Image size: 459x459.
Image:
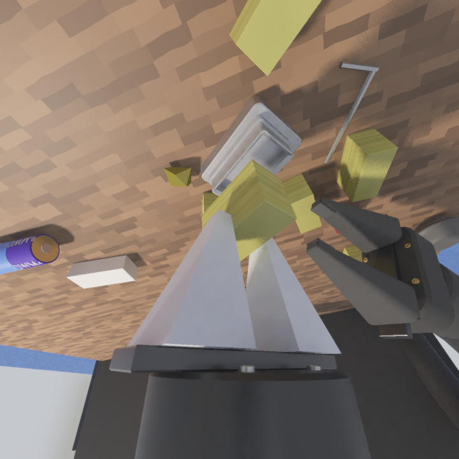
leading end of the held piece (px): (238, 197)
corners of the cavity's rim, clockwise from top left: (263, 135), (289, 156), (241, 204), (216, 190)
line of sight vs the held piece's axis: 41°
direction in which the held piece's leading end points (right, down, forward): [-0.10, -0.75, 0.65]
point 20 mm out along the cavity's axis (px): (255, 191)
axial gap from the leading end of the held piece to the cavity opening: 33 mm
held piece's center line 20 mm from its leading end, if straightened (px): (242, 220)
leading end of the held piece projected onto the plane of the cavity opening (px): (232, 168)
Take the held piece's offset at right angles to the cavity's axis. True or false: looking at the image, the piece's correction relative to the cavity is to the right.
True
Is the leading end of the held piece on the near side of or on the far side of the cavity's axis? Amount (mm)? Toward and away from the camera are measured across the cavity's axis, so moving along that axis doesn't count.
near side, 10 mm
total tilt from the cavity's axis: 0°
